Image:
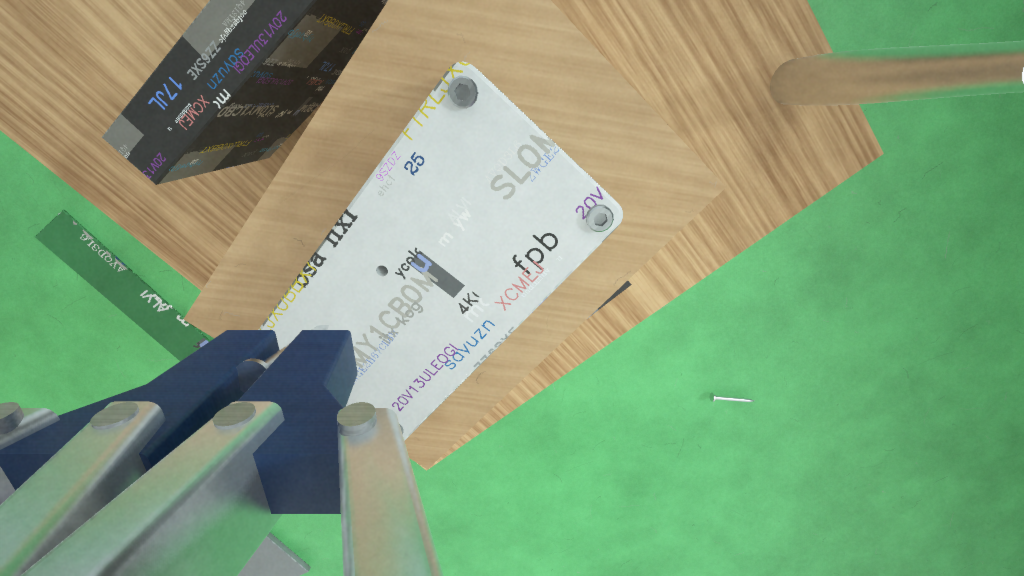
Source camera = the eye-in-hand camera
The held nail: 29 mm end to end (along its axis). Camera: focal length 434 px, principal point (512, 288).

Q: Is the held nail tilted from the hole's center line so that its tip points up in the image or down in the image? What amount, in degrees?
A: down, 11 deg
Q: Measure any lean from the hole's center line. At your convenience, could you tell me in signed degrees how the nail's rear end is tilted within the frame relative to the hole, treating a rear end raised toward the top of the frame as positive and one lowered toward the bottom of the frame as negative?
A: +11°
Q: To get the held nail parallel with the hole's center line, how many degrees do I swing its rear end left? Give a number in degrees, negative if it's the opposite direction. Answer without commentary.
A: 0
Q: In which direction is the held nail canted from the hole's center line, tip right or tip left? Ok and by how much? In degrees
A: 0 deg
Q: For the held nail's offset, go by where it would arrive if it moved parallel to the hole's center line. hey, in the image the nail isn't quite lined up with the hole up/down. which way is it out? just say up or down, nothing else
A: down
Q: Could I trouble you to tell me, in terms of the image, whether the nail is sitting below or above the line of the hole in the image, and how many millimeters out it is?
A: Below, 6.0 mm
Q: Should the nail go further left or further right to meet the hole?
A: right
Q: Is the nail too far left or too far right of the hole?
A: left
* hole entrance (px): (382, 270)
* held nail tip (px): (328, 325)
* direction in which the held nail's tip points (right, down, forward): [0.01, -0.21, 0.98]
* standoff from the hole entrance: 18.6 mm
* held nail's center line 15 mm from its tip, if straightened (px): (297, 362)
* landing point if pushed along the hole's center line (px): (355, 292)
